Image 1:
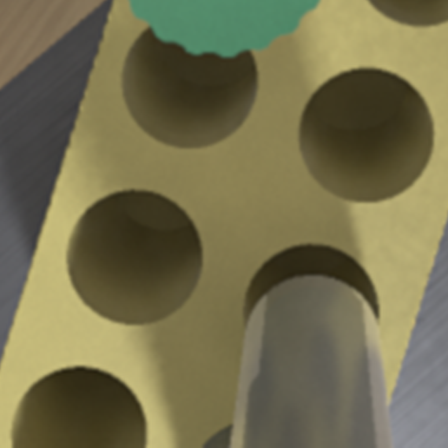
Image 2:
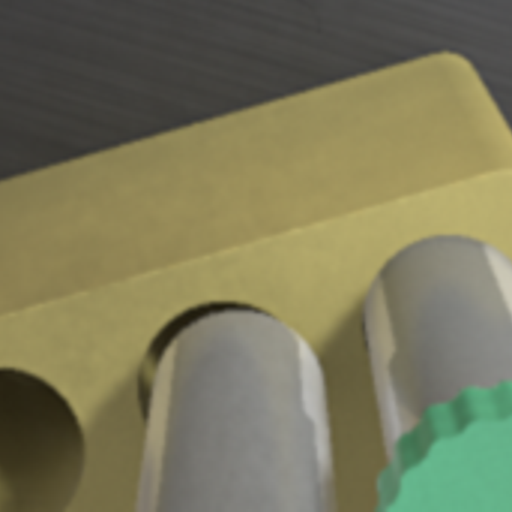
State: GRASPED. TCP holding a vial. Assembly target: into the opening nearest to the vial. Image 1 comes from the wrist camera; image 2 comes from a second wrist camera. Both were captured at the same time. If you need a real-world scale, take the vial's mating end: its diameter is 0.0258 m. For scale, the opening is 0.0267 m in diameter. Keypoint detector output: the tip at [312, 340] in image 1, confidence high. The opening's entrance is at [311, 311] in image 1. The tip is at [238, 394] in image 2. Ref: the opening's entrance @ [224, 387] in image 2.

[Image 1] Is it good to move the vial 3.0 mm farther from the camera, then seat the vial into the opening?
No. That move goes the wrong way. Move the vial 3.0 mm closer to the camera. Then slide it straight in.
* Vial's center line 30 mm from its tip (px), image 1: [312, 418]
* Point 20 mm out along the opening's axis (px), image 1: [312, 356]
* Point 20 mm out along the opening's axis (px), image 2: [220, 448]
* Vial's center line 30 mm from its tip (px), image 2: [236, 496]
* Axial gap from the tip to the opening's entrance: 6.5 mm
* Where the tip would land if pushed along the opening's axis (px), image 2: [239, 375]
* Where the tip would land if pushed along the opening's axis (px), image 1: [312, 326]

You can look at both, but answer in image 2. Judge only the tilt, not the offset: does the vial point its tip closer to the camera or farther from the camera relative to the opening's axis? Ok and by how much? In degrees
0 degrees
